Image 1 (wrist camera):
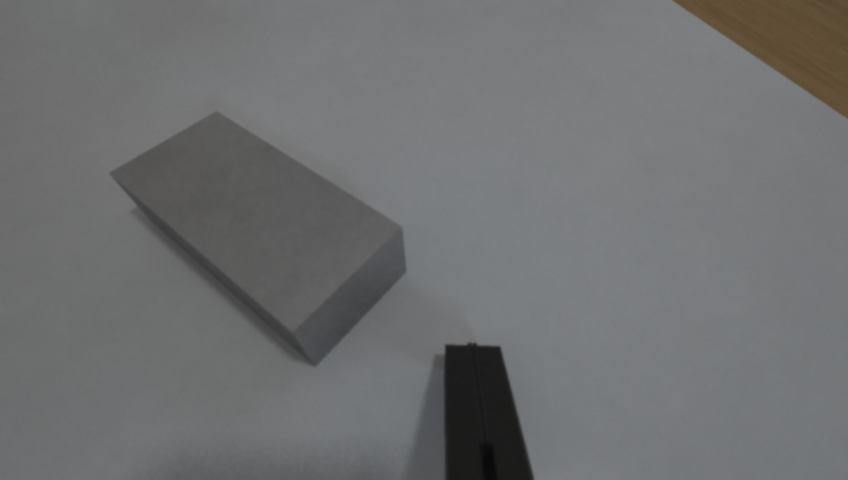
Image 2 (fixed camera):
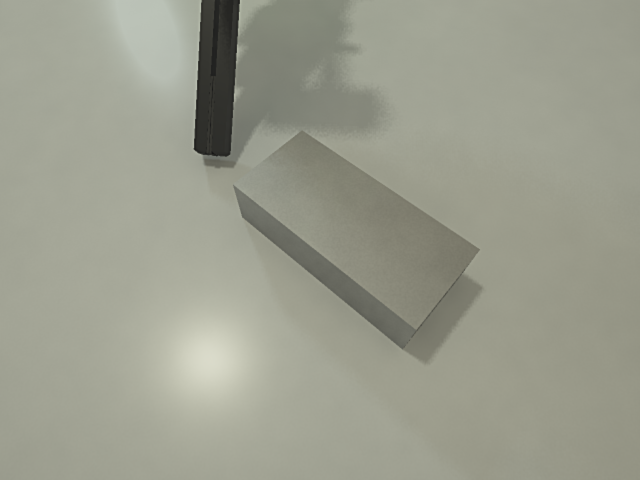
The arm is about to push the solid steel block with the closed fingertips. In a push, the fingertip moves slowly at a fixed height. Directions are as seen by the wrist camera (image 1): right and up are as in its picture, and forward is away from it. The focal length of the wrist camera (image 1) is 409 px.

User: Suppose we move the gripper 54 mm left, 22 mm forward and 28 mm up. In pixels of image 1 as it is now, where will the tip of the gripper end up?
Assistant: [306, 258]

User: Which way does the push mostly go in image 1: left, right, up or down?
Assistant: left

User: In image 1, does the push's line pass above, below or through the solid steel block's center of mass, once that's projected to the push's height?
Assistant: Through it

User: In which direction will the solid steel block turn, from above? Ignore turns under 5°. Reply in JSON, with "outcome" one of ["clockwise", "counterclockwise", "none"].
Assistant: {"outcome": "none"}

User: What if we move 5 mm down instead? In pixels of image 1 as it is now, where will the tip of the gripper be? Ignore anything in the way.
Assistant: [471, 377]
